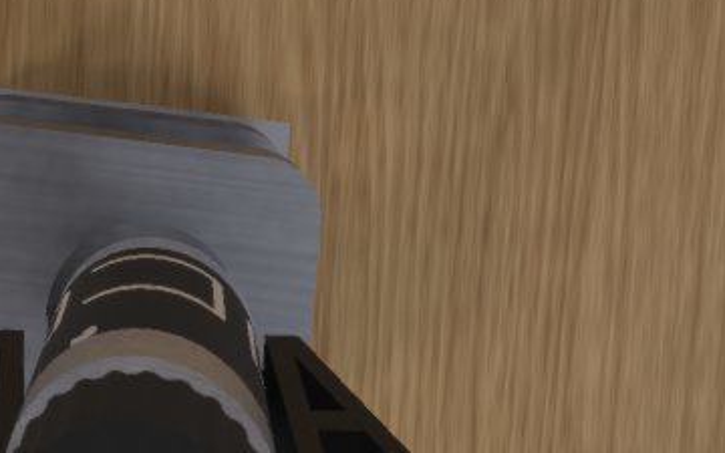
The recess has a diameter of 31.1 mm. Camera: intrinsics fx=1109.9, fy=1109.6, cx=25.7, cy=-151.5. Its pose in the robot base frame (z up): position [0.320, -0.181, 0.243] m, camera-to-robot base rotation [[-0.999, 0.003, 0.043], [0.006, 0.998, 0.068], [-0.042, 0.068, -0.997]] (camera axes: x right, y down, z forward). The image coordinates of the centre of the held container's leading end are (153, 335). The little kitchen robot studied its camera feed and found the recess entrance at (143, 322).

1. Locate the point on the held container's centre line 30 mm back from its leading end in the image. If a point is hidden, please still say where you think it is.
(146, 422)
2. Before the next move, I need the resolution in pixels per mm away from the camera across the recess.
6.5
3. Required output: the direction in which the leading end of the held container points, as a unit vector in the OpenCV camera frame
[0.14, 0.08, 0.99]
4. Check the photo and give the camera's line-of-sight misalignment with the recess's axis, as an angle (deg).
19°
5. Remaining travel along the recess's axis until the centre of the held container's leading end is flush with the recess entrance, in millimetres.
11 mm
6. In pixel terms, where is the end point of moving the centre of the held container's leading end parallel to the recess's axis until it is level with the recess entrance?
(147, 309)
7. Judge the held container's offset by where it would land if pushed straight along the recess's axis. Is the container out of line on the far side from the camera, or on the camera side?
On the camera side, 2 mm.
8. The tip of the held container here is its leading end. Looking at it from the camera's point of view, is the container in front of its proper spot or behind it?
front
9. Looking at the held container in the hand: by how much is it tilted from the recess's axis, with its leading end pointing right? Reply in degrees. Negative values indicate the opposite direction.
7
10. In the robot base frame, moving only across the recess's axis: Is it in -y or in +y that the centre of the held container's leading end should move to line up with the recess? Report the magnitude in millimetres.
+y, 2 mm
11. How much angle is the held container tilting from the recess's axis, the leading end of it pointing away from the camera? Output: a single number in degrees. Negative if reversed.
2
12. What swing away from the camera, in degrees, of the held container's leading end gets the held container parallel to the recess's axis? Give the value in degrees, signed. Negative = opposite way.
-2
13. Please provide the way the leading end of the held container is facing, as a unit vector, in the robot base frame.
[-0.10, 0.15, -0.98]
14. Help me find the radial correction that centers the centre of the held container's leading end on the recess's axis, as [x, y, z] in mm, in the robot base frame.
[0.6, 2.0, 0.3]
